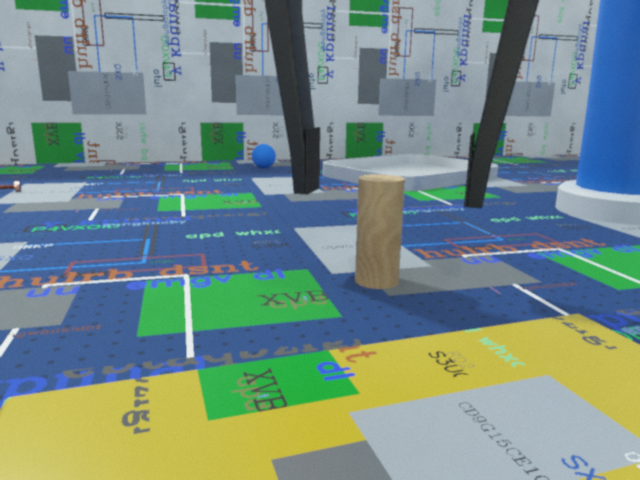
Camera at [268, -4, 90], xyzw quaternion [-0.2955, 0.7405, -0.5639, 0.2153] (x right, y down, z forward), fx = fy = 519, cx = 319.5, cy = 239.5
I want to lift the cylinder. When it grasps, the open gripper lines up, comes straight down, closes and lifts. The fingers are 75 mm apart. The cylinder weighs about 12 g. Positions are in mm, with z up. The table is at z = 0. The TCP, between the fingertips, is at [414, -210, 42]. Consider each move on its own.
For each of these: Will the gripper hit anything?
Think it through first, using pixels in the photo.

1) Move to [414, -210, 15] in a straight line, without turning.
Path of the gripper's tip: [386, 197] to [383, 250]
Height above the table: 42 mm to 15 mm
Nothing is in the way.
Answer: No

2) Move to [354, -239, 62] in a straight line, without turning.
Path of the gripper's tip: [386, 197] to [537, 163]
Height above the table: 42 mm to 62 mm
After 27 mm, a finger hits the cylinder at [359, 181].
Answer: Yes
